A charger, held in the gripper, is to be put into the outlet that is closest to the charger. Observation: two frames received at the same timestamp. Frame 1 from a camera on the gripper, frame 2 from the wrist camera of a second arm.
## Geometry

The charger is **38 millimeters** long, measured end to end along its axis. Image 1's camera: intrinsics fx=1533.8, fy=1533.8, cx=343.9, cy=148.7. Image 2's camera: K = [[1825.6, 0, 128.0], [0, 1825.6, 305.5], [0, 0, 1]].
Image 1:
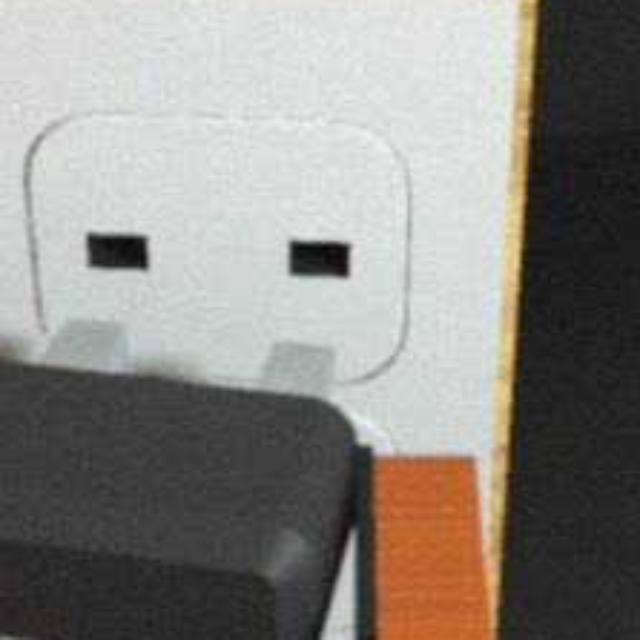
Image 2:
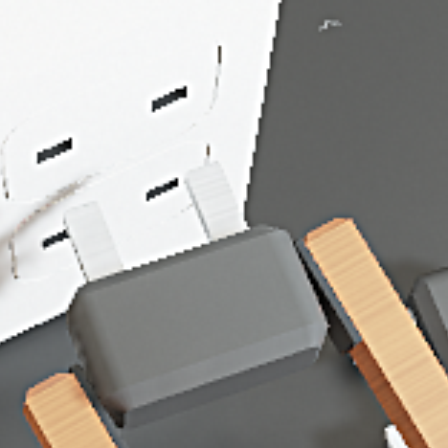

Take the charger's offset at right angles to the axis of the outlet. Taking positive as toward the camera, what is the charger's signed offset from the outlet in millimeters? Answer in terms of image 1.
-4.2 mm
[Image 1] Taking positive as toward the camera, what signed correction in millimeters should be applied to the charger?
+4.2 mm
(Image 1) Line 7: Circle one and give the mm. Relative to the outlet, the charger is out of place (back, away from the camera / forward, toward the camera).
Back, away from the camera, 4.2 mm
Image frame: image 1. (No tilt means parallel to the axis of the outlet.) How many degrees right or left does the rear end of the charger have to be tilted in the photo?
7° right.
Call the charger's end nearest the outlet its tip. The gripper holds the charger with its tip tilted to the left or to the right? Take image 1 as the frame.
The tip is tilted to the right.
